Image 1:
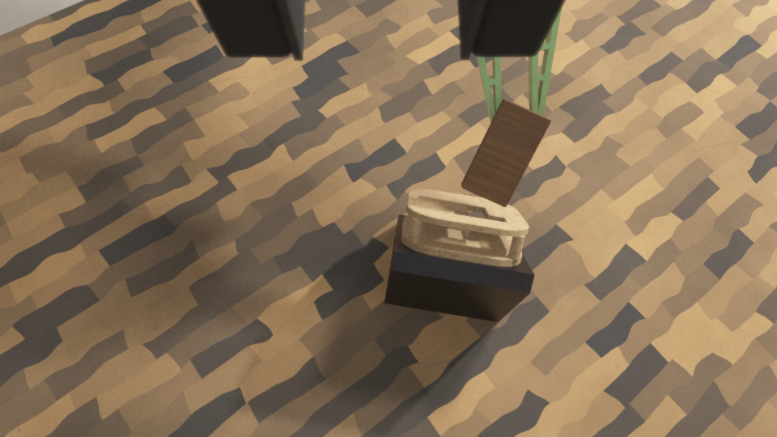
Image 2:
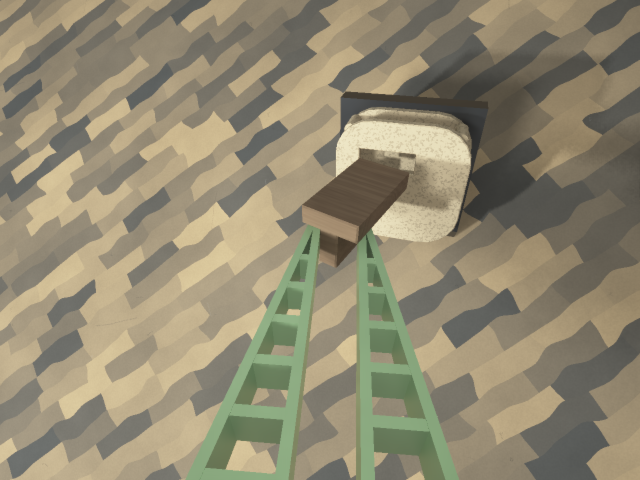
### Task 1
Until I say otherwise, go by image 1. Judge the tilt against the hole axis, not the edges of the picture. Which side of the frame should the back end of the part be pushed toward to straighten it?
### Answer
Left

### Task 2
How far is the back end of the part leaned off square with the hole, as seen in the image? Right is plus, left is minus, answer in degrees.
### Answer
15°

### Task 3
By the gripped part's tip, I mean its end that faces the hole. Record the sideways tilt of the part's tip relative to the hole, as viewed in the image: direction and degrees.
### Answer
Left, 15°
